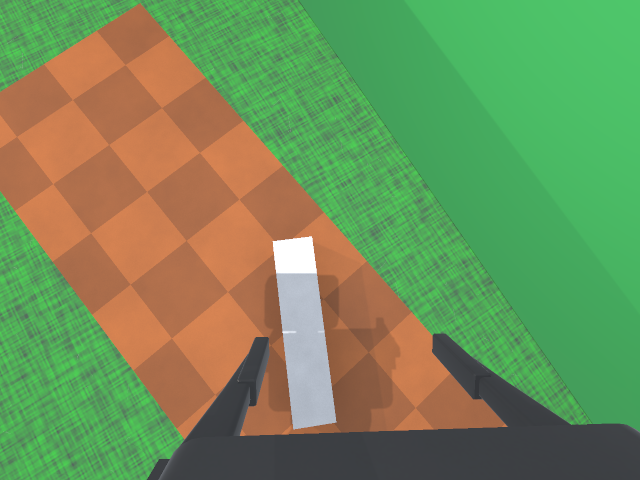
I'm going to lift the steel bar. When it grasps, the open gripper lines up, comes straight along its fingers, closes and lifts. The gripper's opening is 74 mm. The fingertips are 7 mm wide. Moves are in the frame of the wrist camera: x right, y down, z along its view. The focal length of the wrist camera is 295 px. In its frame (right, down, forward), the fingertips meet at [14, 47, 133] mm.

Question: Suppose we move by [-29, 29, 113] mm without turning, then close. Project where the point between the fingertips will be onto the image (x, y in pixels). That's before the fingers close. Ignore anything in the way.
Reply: [302, 331]

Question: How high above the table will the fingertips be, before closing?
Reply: 9 mm

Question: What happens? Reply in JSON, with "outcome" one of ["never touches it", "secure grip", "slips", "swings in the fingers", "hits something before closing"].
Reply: {"outcome": "secure grip"}
